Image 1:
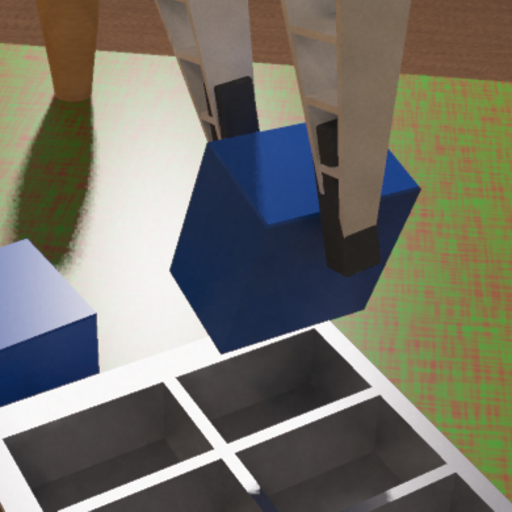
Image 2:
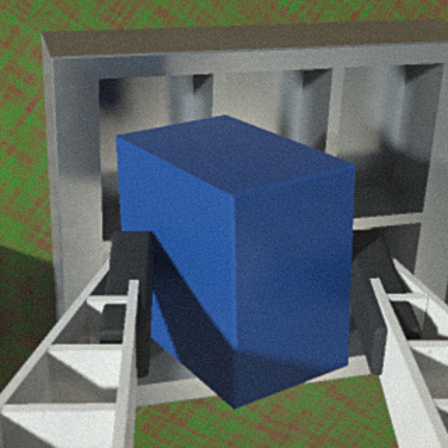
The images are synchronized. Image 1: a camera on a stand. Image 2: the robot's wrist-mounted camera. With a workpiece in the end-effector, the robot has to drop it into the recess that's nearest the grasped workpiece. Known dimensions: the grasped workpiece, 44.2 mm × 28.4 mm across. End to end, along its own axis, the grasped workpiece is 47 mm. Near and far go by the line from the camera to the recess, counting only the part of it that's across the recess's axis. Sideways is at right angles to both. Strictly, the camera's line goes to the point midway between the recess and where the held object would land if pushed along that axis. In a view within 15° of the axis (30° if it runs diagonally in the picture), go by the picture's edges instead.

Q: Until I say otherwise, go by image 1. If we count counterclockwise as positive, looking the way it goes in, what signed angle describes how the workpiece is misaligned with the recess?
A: 2°
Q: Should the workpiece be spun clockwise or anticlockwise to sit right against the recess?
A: clockwise
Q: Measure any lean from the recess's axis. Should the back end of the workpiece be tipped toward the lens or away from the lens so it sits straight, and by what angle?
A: Away from the lens, 12°
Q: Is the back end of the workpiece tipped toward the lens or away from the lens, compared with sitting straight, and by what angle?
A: Toward the lens, 12°
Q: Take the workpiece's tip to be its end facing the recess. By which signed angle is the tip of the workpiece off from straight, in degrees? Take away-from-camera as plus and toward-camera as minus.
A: +12°
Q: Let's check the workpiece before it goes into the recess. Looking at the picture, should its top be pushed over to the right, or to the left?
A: Left
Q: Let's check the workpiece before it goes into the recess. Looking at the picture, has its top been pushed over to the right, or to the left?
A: Right
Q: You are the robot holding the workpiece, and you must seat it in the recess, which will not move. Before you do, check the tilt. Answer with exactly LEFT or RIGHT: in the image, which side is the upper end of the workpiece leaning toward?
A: RIGHT
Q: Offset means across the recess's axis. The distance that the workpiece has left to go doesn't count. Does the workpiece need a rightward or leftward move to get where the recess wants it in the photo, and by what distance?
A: Rightward, 3 mm
